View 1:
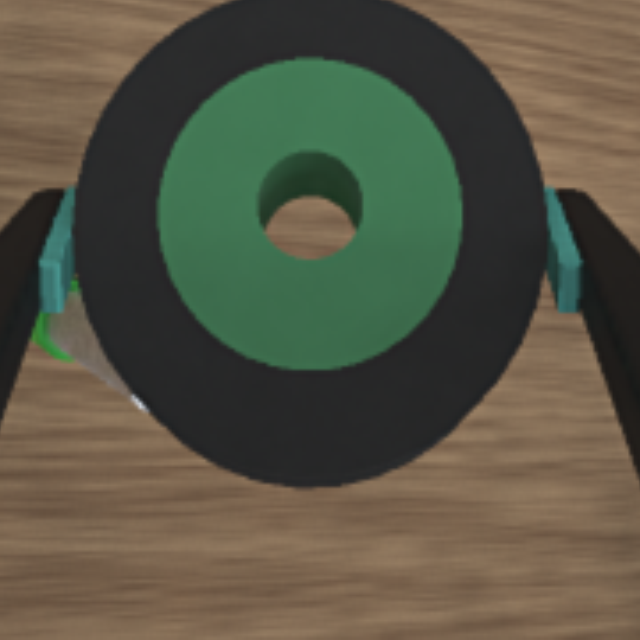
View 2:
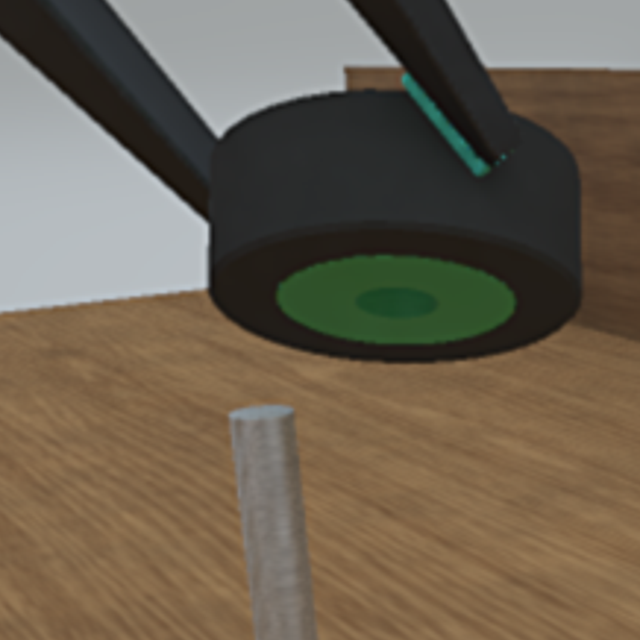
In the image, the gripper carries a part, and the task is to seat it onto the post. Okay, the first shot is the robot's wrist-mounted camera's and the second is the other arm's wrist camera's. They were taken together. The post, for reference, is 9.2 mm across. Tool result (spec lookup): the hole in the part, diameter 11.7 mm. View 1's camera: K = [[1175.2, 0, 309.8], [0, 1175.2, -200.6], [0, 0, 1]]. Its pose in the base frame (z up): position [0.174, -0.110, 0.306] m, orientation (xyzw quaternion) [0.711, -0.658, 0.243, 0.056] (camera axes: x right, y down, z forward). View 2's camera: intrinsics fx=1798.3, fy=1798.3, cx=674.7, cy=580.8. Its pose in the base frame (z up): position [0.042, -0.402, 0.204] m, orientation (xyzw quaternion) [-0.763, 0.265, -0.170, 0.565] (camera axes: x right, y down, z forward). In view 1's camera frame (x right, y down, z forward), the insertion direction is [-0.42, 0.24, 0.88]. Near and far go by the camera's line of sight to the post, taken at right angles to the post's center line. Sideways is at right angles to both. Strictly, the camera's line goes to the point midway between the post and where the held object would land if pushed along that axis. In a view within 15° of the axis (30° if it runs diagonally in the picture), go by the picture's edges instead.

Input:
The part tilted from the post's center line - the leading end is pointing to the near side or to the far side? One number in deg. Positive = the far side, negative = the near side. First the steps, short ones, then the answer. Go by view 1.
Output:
Leading end at (310,245)
10 mm back along its center line: (310,224)
If it were straight, that would be at (346,253)
The difference has a component of 38.1 px to the near side
At about 7.86 px/mm, that's 38.1 / 7.86 = 4.8 mm
Its back end leans asin(4.8 / 10) = 29° that way, so its leading end points to the far side
=> 29
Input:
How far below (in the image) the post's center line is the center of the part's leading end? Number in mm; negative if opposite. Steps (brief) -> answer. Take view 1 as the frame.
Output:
Leading end at (310,245), post at (164,374)
Gap along the axis ≈ 14.9 mm
Pushed straight on, it lands at (263,234)
Its miss has a component of 166.1 px toward the top of the picture
Scale that way ≈ 8.36 px/mm
Offset = 166.1 / 8.36 = 19.9 mm
=> -19.9
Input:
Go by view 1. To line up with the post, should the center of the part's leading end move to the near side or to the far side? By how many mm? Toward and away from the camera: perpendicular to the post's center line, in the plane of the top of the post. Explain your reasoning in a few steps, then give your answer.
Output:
View 1: leading end at (310,245), post at (164,374)
View 2: leading end at (397,303), post at (261,412)
Let g be the gap along the axis, d the offset away from view 1's camera, and s the offset downward in view 1
s ≈ -19.9 mm
In view 1 it looks 8.3 mm out along the axis: 0.36 g + 0.92 d + 0.16 s = 8.3
In view 2 it looks 13.5 mm out along the axis: 0.98 g - 0.2 d - 0.01 s = 13.5
Solving: g = 14.9 mm, d = 6.6 mm
=> near side, 6.6 mm
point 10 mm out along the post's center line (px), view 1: (190,390)
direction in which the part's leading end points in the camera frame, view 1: [0.00, 0.55, 0.83]
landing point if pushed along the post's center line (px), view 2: (406,407)
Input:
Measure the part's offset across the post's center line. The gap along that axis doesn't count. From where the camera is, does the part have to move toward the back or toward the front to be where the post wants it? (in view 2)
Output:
back
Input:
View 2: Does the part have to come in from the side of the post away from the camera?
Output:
No
